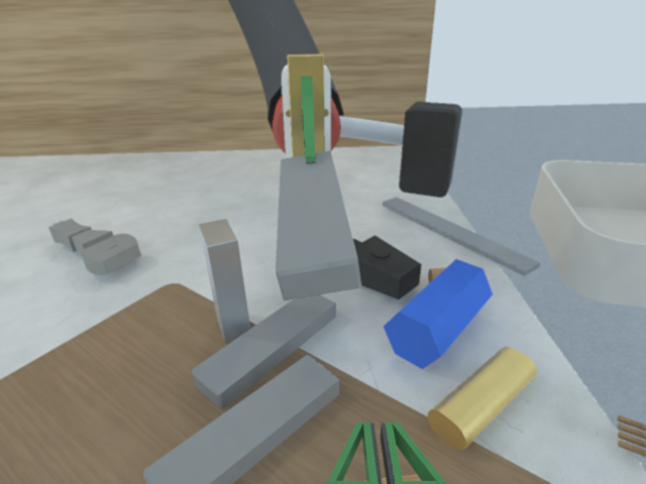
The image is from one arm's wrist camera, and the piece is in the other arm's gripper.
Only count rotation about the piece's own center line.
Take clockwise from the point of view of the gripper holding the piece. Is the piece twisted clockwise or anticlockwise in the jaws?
Clockwise
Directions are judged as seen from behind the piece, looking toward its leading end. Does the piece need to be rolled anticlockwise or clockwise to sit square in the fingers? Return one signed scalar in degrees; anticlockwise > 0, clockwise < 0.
9
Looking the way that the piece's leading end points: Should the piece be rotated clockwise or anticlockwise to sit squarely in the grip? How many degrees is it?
Anticlockwise, 9°
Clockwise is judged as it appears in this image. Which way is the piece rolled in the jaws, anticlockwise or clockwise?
Anticlockwise
